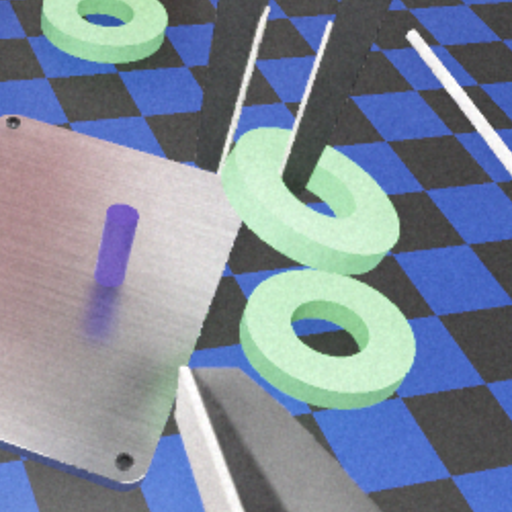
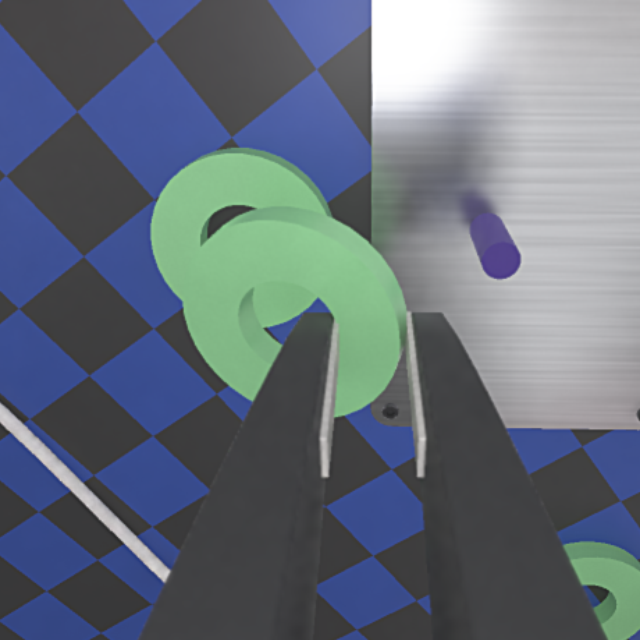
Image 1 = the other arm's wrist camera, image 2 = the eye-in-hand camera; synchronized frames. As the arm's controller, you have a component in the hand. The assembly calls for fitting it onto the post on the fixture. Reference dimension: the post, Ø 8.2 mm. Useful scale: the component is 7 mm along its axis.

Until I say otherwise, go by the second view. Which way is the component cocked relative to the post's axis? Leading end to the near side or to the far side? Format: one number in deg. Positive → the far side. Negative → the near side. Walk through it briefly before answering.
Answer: Leading end at (300, 310)
10 mm back along its center line: (281, 338)
If it were straight, that would be at (293, 333)
The difference has a component of 4.3 px to the far side
At about 4.96 px/mm, that's 4.3 / 4.96 = 0.9 mm
Its rear end leans asin(0.9 / 10) = 5° that way, so its leading end points to the near side
Final answer: -5

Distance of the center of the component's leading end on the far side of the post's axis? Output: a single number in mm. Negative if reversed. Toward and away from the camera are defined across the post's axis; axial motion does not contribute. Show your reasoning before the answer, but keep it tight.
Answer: The second view: leading end at (300, 310), post at (501, 261)
The first view: leading end at (302, 209), post at (122, 214)
Let g be the gap along the axis, d the offset away from the second view's camera, and s the offset to the right in the second view
s ≈ -40.9 mm
In the second view it looks -8.0 mm out along the axis: 0.38 g + 0.85 d + 0.36 s = -8.0
In the first view it looks 9.2 mm out along the axis: 0.78 g + 0.63 d + 0.04 s = 9.2
Solving: g = 11.7 mm, d = 2.7 mm
Final answer: 2.7

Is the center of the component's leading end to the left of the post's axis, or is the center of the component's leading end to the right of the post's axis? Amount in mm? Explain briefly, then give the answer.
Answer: Leading end at (300, 310), post at (501, 261)
Gap along the axis ≈ 12.0 mm
Pushed straight on, it lands at (307, 286)
Its miss has a component of 195.6 px left
Scale that way ≈ 4.78 px/mm
Offset = 195.6 / 4.78 = 40.9 mm
Final answer: 40.9 mm left

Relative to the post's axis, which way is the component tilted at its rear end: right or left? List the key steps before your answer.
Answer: Leading end at (300, 310)
10 mm back along its center line: (281, 338)
If it were straight, that would be at (293, 333)
The difference has a component of 13.7 px left
At about 5.45 px/mm, that's 13.7 / 5.45 = 2.5 mm
Its rear end leans asin(2.5 / 10) = 14° that way, so its leading end points right
Final answer: Left
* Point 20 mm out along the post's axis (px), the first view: (137, 147)
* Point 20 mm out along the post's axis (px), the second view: (519, 300)
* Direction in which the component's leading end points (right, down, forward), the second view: [0.26, -0.53, 0.81]
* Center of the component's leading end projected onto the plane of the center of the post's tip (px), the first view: (287, 248)

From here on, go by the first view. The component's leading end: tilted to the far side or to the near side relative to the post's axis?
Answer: Near side

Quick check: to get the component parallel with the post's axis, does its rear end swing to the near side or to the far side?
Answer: Near side
